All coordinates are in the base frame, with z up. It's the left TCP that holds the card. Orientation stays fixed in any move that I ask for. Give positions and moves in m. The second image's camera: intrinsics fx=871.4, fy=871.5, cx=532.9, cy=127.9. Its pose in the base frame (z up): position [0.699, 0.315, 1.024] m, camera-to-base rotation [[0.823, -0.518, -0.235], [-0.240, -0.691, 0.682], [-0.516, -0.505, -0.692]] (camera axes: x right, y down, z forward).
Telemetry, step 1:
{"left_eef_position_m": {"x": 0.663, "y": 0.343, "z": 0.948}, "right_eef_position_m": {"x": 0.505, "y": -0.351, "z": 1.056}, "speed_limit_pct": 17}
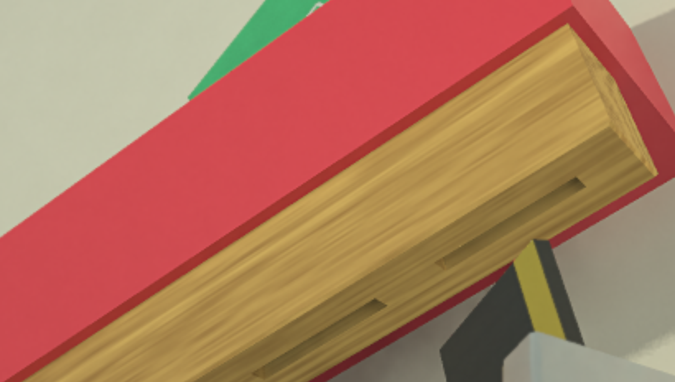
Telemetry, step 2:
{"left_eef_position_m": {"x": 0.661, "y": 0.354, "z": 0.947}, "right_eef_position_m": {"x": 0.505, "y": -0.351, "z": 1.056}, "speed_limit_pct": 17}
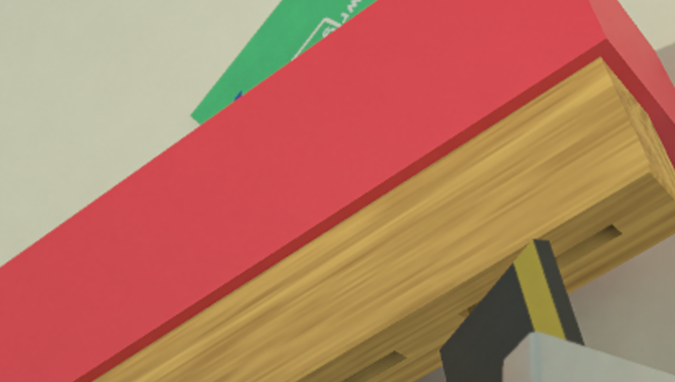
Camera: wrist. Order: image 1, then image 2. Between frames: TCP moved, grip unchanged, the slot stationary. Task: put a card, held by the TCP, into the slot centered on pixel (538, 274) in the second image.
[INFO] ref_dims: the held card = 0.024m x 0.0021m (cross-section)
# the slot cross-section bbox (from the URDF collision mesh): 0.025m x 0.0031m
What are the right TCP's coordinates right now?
{"x": 0.505, "y": -0.351, "z": 1.056}
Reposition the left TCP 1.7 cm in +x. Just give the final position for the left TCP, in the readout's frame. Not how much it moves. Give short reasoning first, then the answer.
Now at {"x": 0.661, "y": 0.354, "z": 0.947}
Move by {"x": 0.017, "y": 0.000, "z": 0.000}
x: 0.661 + 0.017 = 0.678
y: 0.354 + 0.000 = 0.354
z: 0.947 + 0.000 = 0.947
Answer: {"x": 0.678, "y": 0.354, "z": 0.947}
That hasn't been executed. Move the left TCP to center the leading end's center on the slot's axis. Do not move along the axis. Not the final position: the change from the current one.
{"x": 0.000, "y": 0.000, "z": -0.015}
